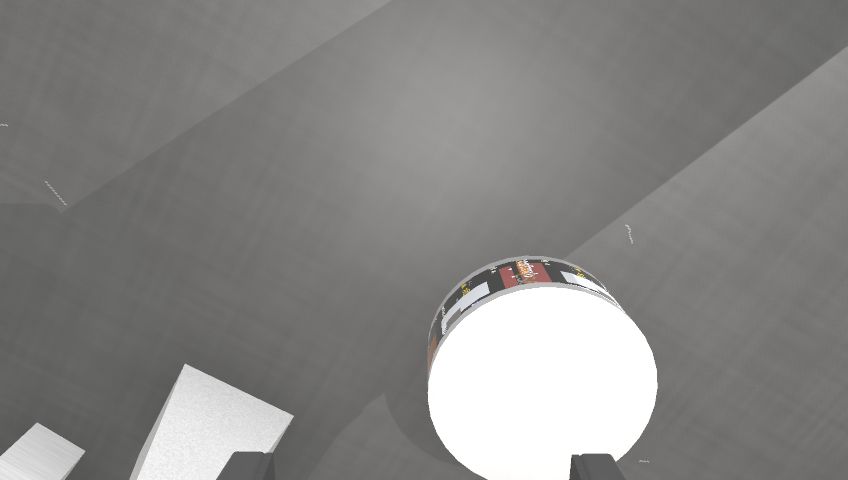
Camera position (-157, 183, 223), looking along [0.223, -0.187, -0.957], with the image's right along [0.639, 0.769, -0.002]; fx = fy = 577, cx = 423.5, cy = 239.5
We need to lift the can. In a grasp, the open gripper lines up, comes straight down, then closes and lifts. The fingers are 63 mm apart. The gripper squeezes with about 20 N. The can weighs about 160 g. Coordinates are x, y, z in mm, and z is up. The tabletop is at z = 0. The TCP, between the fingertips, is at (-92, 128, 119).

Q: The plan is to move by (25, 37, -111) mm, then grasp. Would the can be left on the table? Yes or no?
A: Yes
